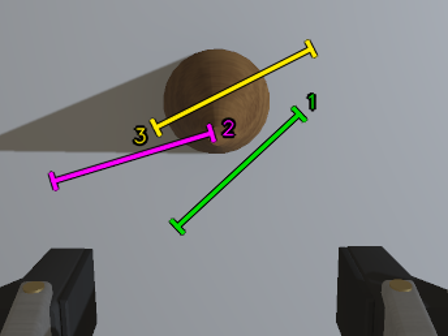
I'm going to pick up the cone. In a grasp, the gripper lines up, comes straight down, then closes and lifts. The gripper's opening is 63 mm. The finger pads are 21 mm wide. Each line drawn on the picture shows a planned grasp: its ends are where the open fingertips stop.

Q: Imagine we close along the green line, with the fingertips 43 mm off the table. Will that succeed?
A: No.
